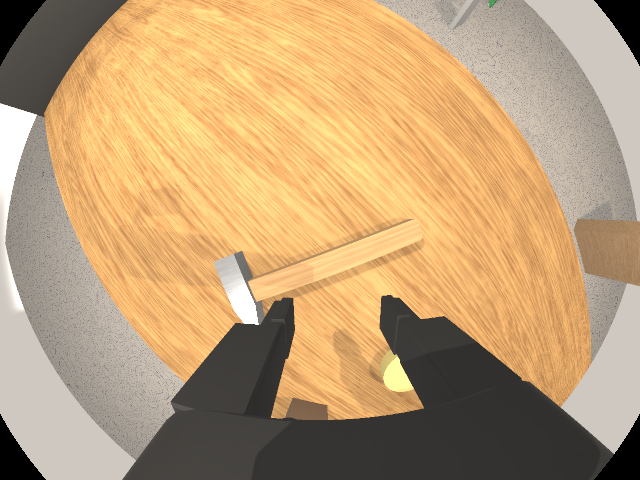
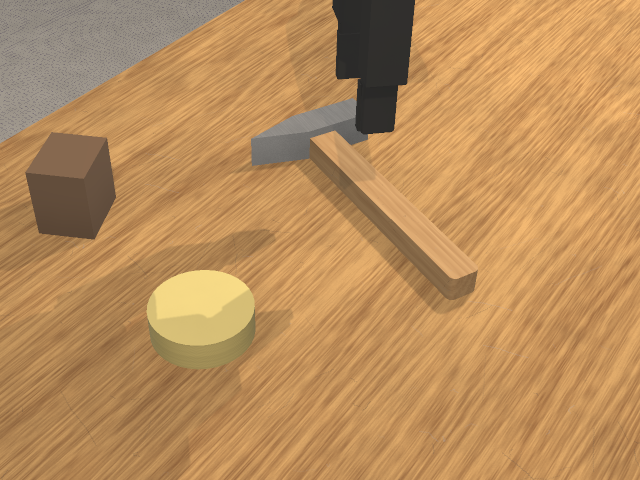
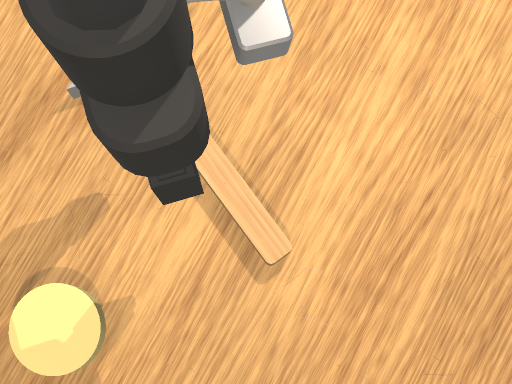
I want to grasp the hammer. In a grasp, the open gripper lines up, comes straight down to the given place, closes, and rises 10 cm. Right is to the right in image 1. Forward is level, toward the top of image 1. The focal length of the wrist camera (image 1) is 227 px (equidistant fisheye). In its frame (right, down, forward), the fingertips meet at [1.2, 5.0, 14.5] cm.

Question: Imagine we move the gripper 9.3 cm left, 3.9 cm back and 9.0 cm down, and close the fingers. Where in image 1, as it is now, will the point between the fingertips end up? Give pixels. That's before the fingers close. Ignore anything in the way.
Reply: [248, 312]

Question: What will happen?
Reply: It's held firmly, and lifts cleanly.
